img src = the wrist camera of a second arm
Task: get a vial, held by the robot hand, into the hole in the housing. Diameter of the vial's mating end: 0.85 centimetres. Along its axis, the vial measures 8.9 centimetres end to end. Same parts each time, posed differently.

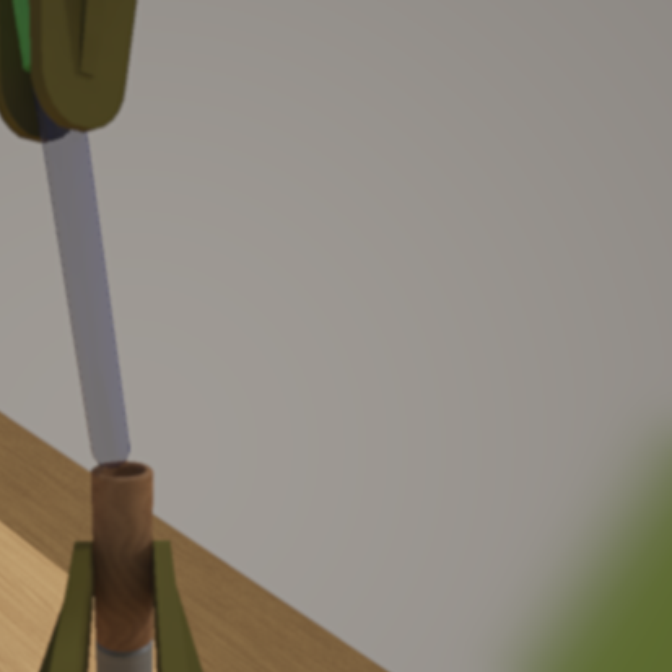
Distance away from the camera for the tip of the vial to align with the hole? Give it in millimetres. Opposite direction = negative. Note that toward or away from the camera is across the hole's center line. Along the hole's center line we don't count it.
-1.2
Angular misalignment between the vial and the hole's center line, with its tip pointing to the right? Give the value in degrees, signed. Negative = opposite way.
7
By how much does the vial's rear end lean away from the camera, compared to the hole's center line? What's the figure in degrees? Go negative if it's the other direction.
-4
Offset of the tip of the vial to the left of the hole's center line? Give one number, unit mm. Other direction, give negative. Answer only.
1.9
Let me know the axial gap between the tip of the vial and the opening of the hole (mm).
0.5

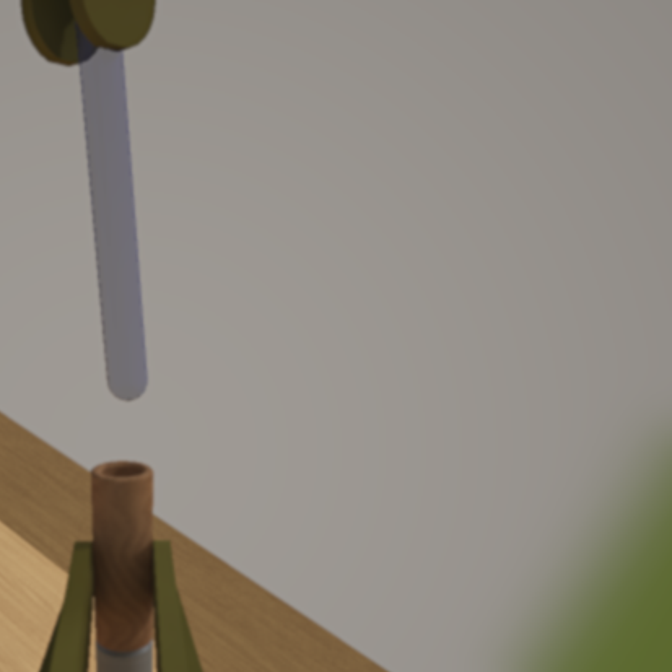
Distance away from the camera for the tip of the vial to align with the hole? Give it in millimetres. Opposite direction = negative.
0.2
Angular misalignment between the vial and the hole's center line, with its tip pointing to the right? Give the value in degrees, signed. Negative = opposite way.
4
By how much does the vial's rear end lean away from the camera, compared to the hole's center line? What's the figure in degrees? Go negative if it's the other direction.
5
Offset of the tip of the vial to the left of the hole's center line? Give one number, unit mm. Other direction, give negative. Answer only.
-1.6
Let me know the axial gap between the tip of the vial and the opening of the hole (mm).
15.3

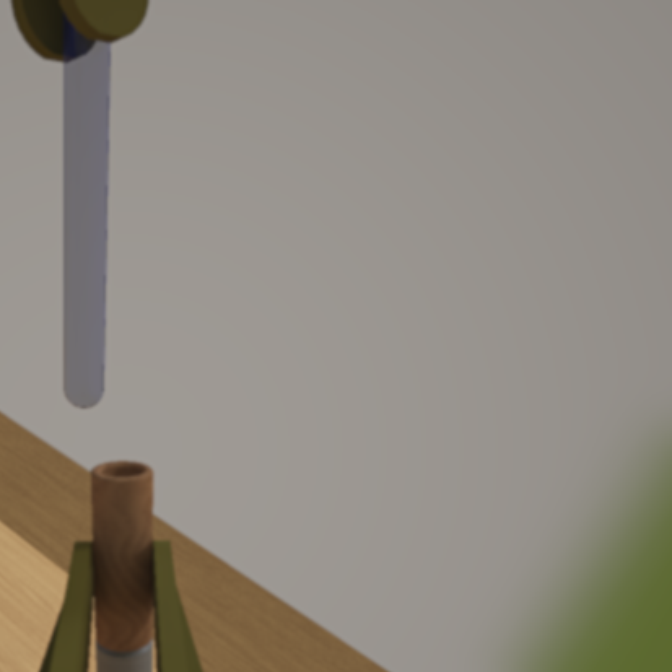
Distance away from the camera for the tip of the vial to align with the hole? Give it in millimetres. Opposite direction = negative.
-0.6
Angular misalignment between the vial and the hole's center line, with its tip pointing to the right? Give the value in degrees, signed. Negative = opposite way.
-2
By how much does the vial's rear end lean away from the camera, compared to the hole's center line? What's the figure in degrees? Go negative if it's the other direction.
-1
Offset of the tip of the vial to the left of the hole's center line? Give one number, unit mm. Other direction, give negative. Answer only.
7.9
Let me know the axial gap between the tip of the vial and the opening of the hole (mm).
13.7

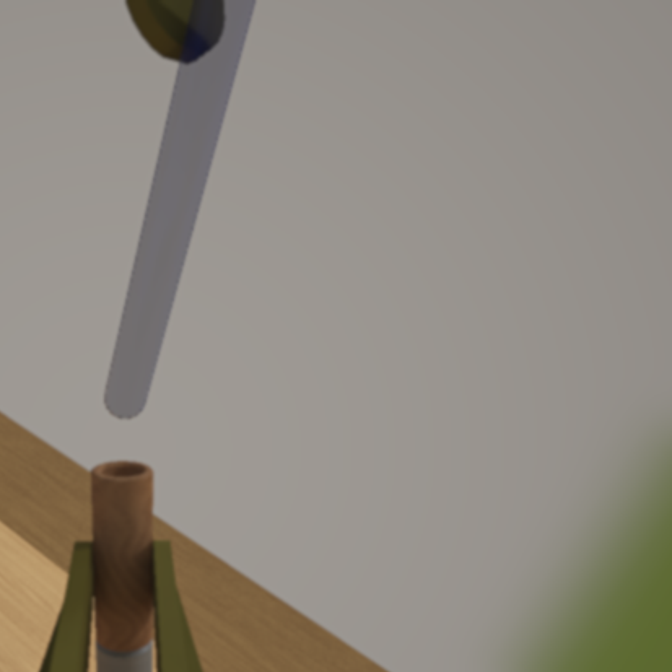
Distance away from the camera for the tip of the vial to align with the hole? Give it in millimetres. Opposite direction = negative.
5.3
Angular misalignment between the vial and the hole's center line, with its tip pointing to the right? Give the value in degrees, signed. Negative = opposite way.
-13
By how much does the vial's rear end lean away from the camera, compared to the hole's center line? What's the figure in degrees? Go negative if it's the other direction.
-19
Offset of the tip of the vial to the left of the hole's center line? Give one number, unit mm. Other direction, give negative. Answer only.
0.1
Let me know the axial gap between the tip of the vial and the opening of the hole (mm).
13.3

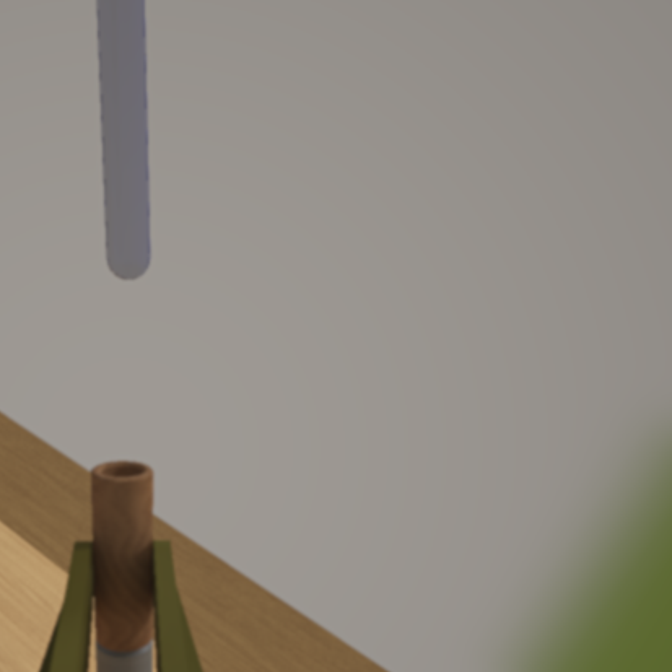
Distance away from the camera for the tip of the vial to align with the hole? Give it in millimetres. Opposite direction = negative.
3.2
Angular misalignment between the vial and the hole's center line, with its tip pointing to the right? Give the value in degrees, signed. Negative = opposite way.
1
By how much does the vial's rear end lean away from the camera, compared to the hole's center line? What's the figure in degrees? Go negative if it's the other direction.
2
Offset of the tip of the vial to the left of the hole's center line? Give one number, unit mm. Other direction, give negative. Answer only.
-1.8
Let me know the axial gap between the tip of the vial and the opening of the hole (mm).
39.8

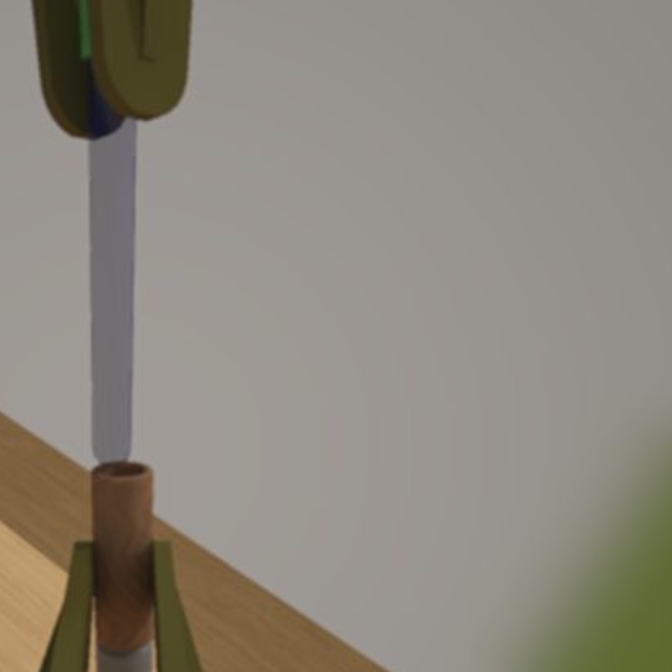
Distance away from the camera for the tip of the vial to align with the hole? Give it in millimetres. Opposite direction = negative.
-2.5
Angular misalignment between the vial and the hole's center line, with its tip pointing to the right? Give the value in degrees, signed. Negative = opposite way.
-1
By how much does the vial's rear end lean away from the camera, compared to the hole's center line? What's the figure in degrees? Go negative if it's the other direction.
-8
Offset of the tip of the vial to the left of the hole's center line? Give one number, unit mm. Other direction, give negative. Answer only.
2.2
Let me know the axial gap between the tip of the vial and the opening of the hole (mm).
0.3

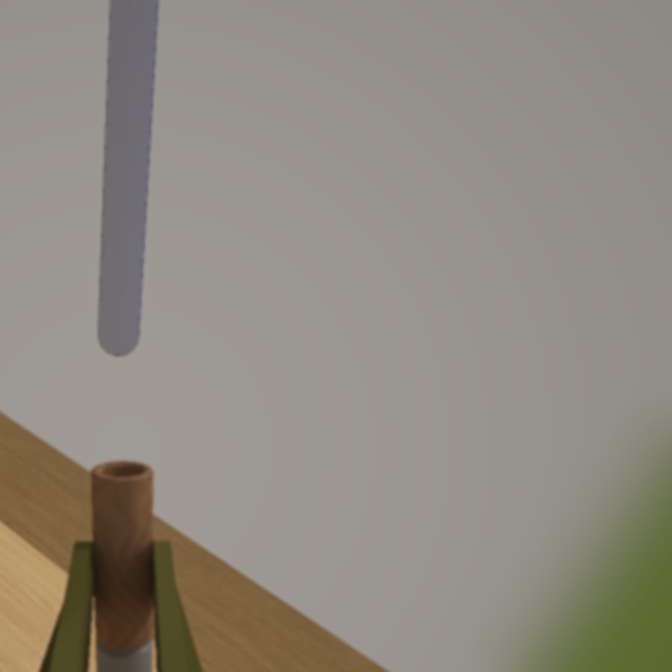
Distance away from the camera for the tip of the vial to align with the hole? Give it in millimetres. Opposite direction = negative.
1.3
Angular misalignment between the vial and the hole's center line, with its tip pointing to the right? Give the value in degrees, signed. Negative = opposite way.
-3
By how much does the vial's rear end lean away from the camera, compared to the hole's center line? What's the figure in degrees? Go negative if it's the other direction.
-2
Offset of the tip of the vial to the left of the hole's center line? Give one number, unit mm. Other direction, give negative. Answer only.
0.6
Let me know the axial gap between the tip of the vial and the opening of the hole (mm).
24.8

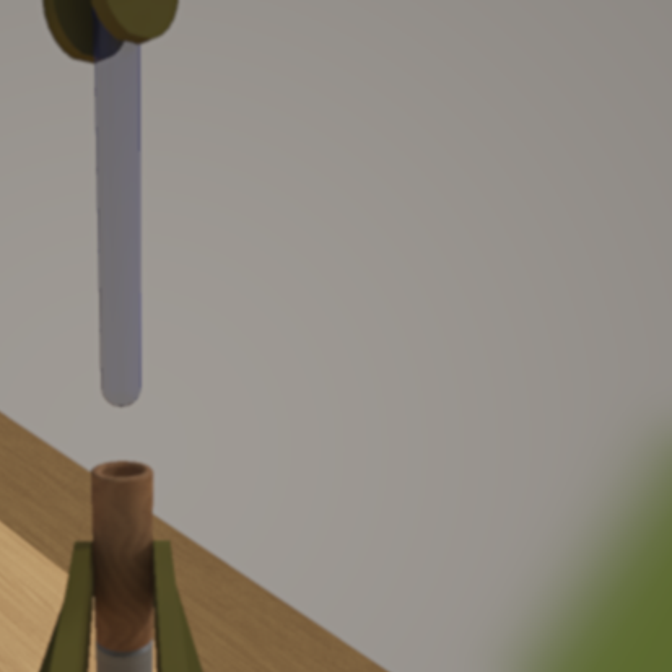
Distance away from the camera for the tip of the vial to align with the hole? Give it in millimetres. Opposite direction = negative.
0.0
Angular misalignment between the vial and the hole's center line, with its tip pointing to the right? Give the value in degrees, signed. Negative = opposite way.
0
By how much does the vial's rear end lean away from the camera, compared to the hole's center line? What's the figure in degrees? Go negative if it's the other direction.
0
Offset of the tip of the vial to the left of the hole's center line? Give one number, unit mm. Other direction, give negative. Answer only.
0.0
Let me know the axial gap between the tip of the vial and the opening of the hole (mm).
14.0
